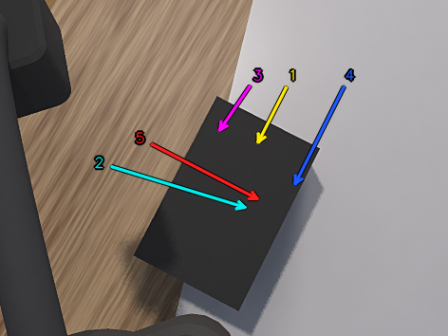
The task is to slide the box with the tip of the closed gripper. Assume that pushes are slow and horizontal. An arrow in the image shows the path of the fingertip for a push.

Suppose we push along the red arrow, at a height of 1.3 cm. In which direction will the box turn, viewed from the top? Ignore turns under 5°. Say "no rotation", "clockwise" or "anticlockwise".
clockwise
